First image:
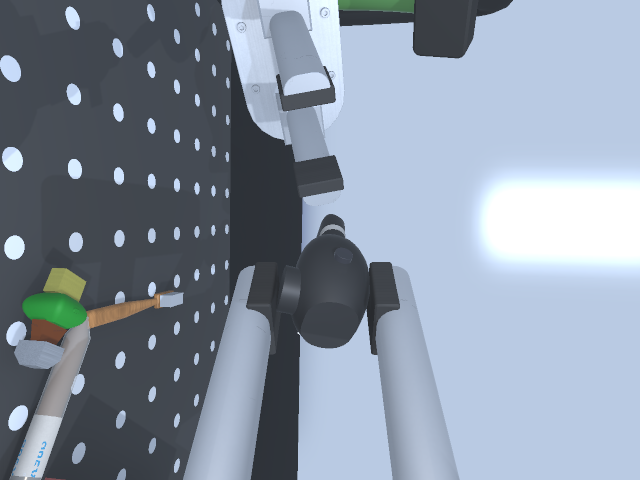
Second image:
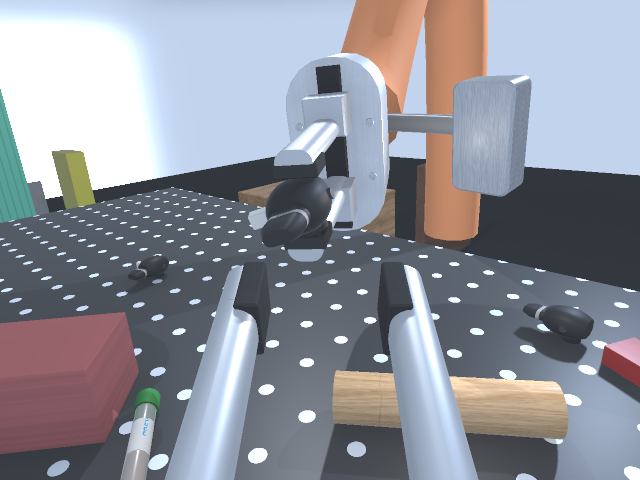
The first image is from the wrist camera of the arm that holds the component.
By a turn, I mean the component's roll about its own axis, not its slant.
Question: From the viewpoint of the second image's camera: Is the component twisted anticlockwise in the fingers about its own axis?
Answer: Yes
